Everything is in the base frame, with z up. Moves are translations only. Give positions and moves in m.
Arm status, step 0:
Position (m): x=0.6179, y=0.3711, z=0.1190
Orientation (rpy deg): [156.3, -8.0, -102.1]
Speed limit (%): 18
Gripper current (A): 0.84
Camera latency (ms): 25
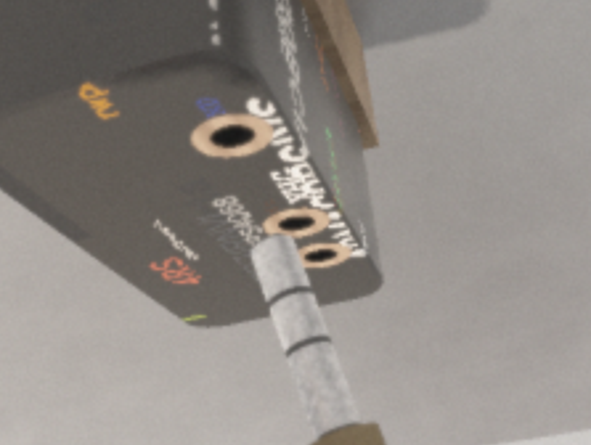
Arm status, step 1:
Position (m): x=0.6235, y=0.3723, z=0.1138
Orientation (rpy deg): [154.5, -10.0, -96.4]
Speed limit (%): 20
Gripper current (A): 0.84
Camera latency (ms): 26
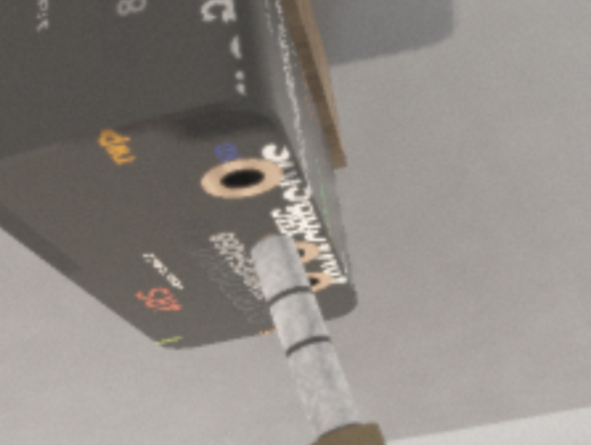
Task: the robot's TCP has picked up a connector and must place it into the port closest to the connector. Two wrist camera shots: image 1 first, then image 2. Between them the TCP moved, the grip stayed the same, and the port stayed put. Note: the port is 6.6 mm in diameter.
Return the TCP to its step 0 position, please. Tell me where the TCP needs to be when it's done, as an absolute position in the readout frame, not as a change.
x=0.6179, y=0.3711, z=0.1190
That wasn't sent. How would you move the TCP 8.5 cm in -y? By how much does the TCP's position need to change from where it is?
x=0.0000, y=-0.0850, z=0.0000
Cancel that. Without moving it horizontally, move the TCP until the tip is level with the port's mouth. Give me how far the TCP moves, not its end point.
x=0.0000, y=0.0000, z=-0.0099
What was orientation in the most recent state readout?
[154.5, -10.0, -96.4]
